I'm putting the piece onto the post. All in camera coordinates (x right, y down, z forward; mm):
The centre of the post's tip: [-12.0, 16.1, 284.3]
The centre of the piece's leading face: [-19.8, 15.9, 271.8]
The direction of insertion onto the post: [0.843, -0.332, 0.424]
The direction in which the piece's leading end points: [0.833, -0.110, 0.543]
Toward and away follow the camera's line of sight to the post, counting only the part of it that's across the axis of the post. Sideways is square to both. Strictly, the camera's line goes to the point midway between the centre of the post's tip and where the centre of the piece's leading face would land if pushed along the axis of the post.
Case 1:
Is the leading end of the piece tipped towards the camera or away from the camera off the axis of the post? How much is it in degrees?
away, 9 degrees

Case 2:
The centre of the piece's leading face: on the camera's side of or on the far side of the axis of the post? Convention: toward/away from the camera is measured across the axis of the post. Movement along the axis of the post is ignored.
camera's side

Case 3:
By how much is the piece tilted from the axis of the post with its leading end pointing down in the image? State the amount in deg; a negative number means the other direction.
11

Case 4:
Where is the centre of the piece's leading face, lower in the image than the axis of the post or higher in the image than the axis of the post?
higher
